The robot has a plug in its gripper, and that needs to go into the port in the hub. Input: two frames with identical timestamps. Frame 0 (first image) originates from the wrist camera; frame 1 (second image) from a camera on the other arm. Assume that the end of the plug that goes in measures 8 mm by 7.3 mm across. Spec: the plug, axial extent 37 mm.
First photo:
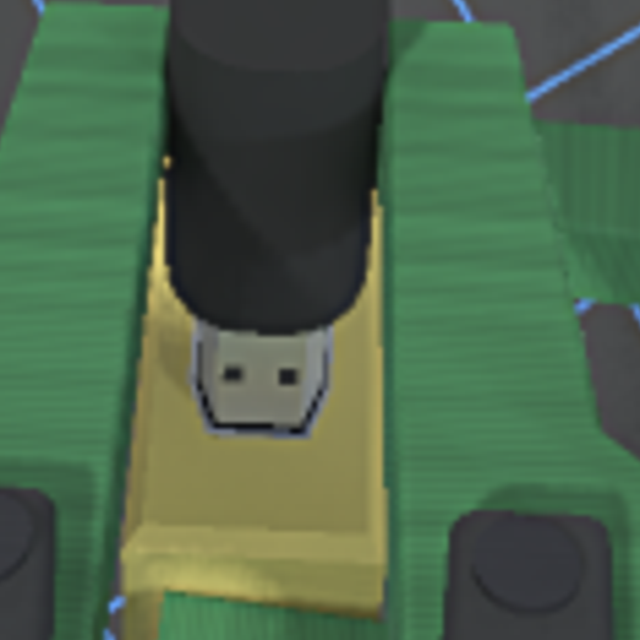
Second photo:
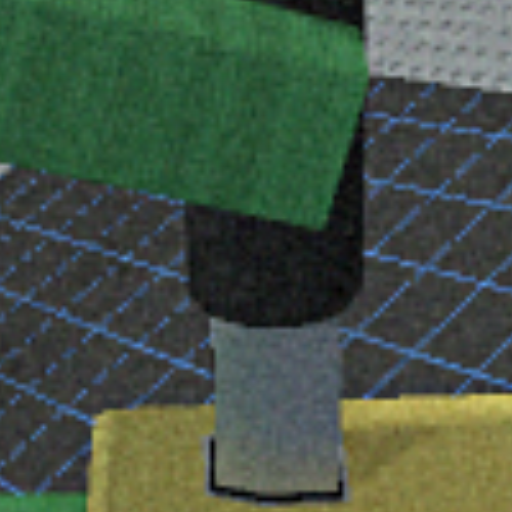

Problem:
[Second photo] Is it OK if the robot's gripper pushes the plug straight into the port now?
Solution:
Yes. It's lined up and straight, so guide it straight in.
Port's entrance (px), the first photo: (260, 373)
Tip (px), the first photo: (261, 372)
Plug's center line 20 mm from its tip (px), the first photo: (270, 183)
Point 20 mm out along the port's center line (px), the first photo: (270, 185)
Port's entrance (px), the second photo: (274, 462)
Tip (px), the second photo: (274, 460)
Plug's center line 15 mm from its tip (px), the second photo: (274, 233)
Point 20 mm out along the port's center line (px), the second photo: (274, 157)
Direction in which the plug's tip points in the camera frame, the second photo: [-0.01, 0.98, 0.21]
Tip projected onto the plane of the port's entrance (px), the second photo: (274, 462)
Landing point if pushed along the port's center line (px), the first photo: (260, 373)
